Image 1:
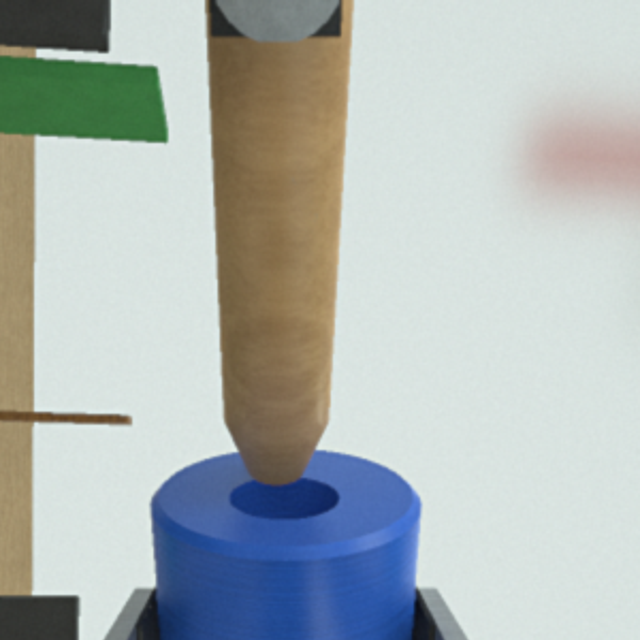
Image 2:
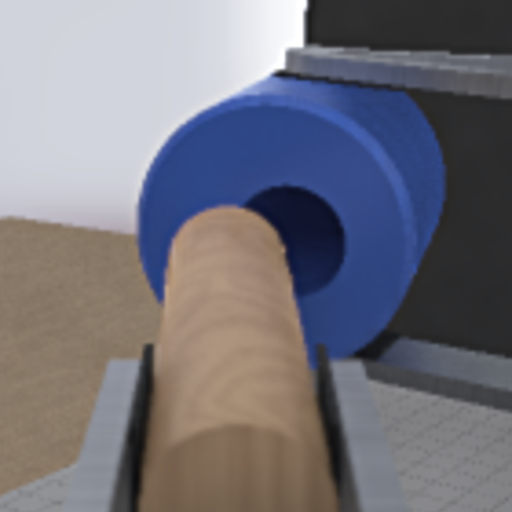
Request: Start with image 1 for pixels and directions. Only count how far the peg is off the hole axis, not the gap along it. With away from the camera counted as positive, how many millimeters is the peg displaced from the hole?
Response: 9.7 mm
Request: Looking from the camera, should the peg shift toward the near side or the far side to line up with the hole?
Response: Near side
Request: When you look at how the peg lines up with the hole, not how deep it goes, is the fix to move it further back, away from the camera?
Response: No
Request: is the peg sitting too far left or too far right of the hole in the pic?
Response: too far left
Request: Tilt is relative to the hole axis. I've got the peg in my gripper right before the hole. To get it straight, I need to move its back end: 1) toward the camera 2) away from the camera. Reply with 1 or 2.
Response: 2
